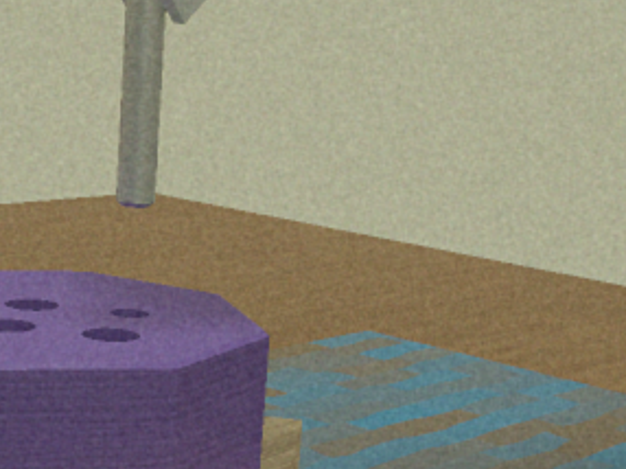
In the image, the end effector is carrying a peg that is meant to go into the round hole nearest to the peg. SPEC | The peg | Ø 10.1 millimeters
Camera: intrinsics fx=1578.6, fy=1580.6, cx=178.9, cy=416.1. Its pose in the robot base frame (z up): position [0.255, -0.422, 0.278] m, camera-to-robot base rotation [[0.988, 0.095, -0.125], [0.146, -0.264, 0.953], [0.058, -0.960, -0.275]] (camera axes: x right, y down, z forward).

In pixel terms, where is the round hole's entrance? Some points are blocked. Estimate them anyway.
(129, 313)

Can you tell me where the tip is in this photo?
(135, 205)

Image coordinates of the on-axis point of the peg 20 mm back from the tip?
(139, 127)

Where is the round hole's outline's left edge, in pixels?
(109, 312)

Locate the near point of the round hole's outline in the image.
(129, 317)

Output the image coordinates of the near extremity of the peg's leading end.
(135, 207)

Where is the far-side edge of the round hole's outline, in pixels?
(129, 309)

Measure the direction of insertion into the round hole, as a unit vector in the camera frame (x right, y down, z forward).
[-0.06, 0.96, 0.27]

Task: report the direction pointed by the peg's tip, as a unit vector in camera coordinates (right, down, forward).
[-0.06, 0.96, 0.27]

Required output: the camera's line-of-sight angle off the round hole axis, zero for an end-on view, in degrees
78

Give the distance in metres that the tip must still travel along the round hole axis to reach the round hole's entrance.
0.028 m

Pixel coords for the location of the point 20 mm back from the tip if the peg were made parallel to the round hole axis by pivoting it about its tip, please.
(139, 127)

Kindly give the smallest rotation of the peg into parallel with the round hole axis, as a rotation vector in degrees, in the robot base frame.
[0, 0, 0]

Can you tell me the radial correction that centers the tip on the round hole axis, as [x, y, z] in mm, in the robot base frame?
[-0.1, 0.1, 0.0]

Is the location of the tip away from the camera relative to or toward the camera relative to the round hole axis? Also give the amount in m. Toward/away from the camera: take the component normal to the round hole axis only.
Unclear from this view: somewhere between 0.003 m toward and 0.009 m away. I'd look again from closer, or from another side.
